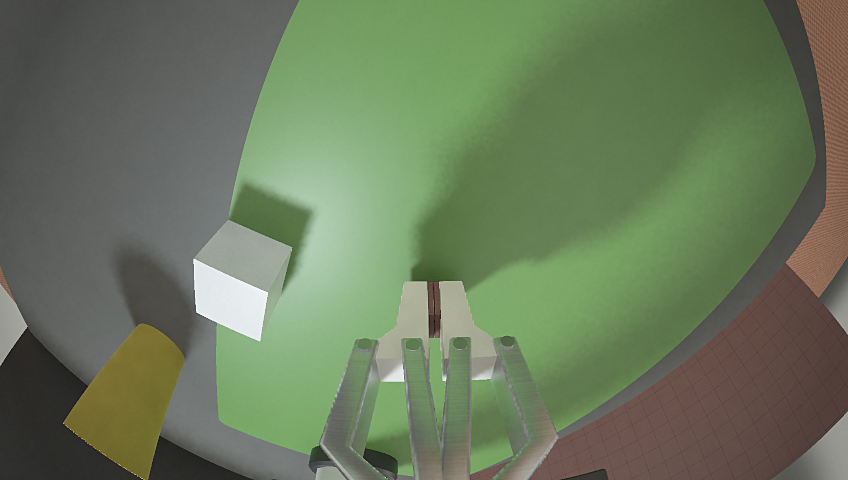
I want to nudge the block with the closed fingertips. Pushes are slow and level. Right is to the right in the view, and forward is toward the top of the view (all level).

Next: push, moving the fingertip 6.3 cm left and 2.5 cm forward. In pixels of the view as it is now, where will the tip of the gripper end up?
[272, 243]

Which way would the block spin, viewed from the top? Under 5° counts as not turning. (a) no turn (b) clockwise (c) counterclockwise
c
